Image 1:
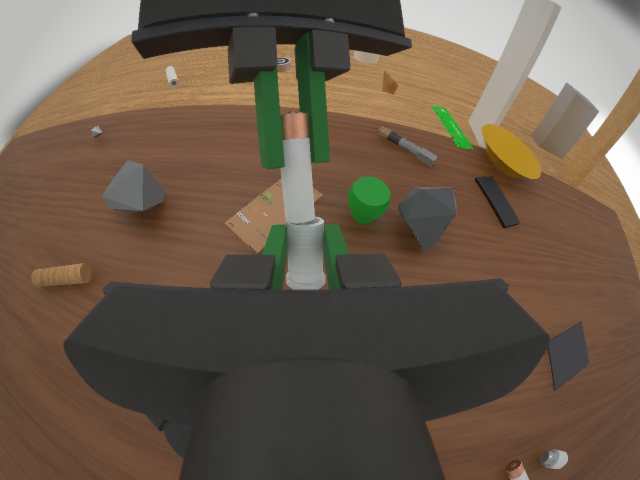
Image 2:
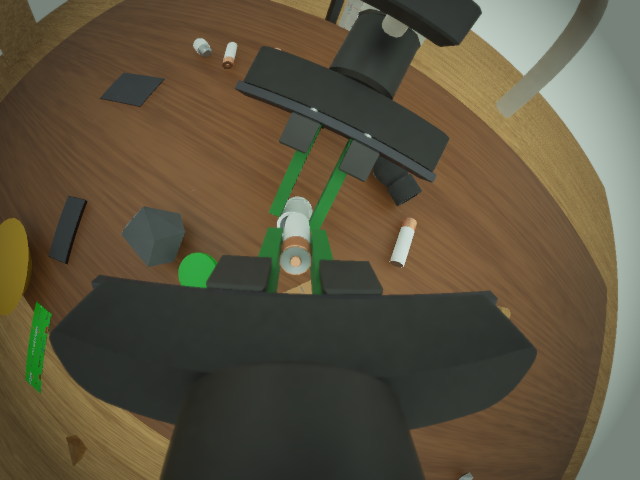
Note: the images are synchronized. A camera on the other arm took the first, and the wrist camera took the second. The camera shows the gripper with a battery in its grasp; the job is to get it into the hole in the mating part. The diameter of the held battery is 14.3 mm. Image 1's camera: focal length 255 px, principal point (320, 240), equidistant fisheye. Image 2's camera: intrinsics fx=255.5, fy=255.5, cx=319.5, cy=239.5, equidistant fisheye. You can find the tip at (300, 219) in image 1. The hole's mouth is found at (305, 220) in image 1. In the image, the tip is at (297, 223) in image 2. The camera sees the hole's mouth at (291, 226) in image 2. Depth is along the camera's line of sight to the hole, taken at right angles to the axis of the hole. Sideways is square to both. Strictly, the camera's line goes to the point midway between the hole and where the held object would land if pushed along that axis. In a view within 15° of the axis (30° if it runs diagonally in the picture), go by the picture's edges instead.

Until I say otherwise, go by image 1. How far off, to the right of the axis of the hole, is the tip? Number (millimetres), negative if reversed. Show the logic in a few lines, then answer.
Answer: Tip at (300, 219), hole at (305, 220)
Gap along the axis ≈ 1.7 mm
Pushed straight in, it lands at (300, 222)
Its miss has a component of 4.9 px left
Scale that way ≈ 2.01 px/mm
Offset = 4.9 / 2.01 = 2.4 mm
Answer: -2.4

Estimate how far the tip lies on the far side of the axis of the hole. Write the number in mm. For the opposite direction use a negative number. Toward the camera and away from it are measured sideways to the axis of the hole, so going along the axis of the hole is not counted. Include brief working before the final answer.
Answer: Image 1: tip at (300, 219), hole at (305, 220)
Image 2: tip at (297, 223), hole at (291, 226)
Let g be the gap along the axis, d the offset away from image 1's camera, and s the offset to the right in image 1
s ≈ -2.4 mm
In image 1 it looks 0.6 mm out along the axis: 0.96 g + 0.27 d = 0.6
In image 2 it looks -2.8 mm out along the axis: 0.36 g + 0.93 d - 0.04 s = -2.8
Solving: g = 1.7 mm, d = -3.8 mm
Answer: -3.8

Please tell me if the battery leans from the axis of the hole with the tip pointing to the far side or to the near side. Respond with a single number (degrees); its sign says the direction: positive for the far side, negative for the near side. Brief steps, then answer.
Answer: If it were straight, the battery would be seen about 75° from end-on
It's seen about 72° from end-on
Its rear end leans 75 - 72 = 3° to the near side, so its tip points to the far side
Answer: +3

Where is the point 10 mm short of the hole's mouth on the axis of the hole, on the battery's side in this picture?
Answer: (305, 200)

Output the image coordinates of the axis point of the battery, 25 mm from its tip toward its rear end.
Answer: (295, 168)

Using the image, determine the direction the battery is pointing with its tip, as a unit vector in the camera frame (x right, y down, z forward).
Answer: [0.06, 0.92, 0.39]

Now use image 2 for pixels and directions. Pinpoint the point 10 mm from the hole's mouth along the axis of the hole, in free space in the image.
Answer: (289, 232)

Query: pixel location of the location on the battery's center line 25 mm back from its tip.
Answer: (296, 239)

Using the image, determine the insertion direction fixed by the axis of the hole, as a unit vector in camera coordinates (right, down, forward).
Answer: [0.03, -0.39, 0.92]

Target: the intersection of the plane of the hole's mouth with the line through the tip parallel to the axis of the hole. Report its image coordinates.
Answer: (297, 222)
